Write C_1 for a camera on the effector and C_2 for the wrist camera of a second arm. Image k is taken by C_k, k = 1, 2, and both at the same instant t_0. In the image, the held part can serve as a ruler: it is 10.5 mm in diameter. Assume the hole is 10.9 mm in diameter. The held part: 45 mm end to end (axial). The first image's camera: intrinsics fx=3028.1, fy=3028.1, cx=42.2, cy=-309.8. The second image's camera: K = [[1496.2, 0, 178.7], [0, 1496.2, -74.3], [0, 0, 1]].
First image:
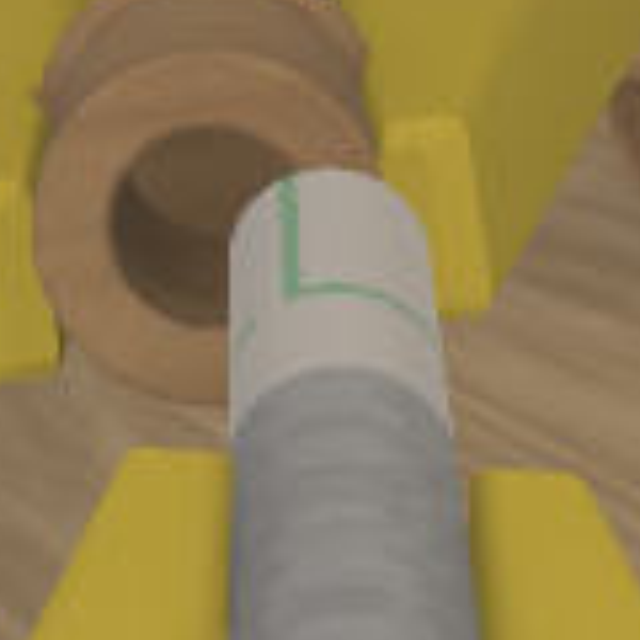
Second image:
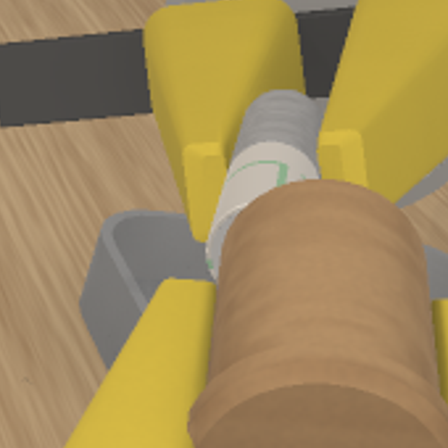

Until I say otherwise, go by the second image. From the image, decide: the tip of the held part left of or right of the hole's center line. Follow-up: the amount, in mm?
6 mm left
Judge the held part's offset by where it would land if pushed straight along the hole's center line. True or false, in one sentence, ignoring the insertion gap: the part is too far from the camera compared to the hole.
True, it is too far from the camera.
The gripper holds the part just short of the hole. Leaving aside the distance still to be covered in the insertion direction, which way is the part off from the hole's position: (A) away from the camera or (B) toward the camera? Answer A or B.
A
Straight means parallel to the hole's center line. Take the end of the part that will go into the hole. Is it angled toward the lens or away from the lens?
Toward the lens
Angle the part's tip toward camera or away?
away
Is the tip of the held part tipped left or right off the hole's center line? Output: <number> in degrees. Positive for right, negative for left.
-2
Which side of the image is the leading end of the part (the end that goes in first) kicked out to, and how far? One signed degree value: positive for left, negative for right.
2°
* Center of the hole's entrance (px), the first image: [210, 231]
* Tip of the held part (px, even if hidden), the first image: [328, 255]
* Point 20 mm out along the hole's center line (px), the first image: [209, 327]
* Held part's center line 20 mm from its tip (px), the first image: [341, 456]
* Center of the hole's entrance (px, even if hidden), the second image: [322, 264]
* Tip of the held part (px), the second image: [259, 255]
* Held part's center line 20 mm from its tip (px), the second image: [272, 189]
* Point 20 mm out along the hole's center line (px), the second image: [323, 154]
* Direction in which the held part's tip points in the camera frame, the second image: [-0.12, 0.15, -0.98]
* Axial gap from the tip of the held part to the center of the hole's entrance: 3 mm
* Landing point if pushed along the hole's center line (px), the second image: [257, 273]
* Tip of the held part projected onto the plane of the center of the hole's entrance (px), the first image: [326, 243]
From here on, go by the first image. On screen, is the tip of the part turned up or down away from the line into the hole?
up
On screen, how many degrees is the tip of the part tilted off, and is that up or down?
14°, up
